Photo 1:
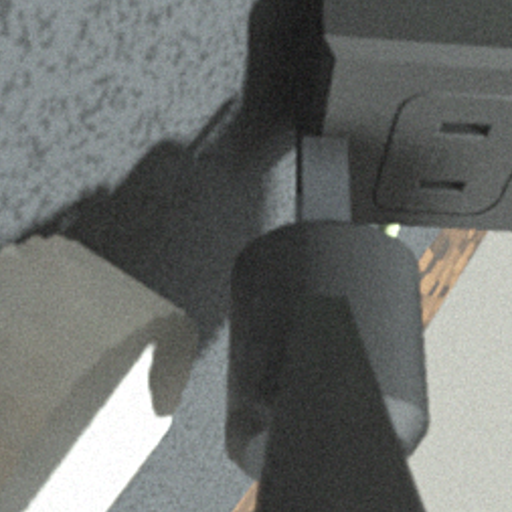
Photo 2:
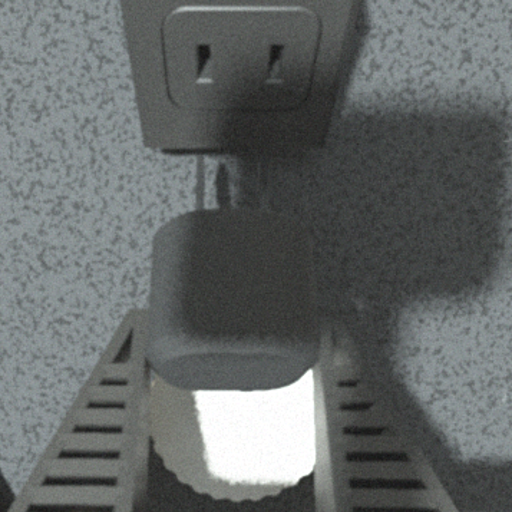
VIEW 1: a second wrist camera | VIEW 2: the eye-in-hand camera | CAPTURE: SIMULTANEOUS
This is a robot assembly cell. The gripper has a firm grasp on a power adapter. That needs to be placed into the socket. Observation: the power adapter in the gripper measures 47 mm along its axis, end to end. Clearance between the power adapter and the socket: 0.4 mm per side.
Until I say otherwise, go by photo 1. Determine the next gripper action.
Shift the power adapter 20.0 mm right and 5.9 mm farther from the camera. Then slide it straight in.
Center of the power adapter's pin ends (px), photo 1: (319, 169)
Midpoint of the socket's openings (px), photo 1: (451, 160)
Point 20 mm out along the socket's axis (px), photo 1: (461, 268)
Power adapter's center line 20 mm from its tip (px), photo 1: (321, 282)
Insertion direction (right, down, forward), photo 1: [0.01, -0.93, 0.38]
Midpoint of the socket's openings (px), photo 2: (239, 64)
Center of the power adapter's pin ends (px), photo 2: (231, 164)
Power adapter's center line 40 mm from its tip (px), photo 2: (231, 339)
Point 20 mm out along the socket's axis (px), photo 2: (240, 153)
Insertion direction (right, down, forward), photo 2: [0.01, -0.93, 0.38]
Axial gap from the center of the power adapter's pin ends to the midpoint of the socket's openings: 4.2 mm
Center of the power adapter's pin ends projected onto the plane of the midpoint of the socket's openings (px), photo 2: (231, 148)
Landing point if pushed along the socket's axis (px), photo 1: (319, 147)
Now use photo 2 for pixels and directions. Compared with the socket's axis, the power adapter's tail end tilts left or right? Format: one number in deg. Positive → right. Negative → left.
0
